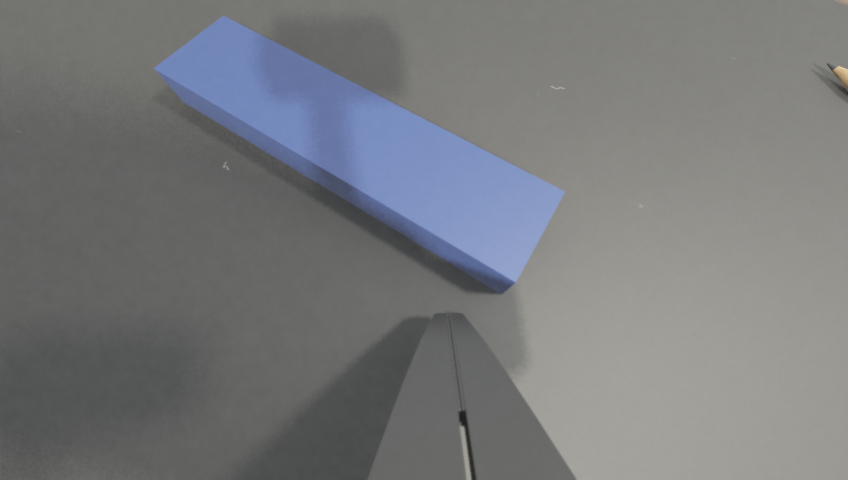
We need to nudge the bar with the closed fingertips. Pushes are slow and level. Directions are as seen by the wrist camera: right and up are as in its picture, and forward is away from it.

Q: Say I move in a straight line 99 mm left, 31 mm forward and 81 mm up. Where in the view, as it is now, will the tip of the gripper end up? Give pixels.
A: (218, 117)

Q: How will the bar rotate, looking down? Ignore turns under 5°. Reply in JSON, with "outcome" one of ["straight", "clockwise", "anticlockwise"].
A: {"outcome": "straight"}

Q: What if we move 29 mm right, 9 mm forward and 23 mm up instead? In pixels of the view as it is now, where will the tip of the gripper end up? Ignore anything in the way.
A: (523, 252)
